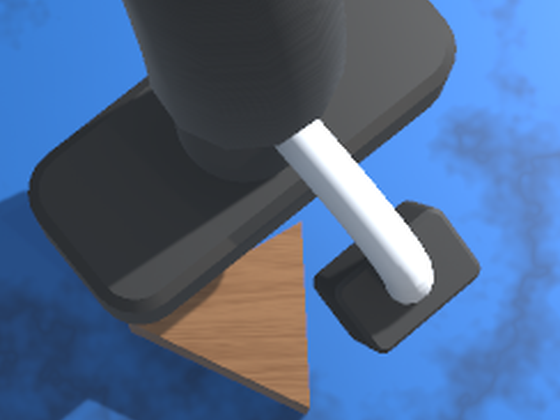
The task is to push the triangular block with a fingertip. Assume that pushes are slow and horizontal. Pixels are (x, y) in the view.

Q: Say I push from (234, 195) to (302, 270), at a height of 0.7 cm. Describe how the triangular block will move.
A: It slides, and turns clockwise by about 30° (seen from above).
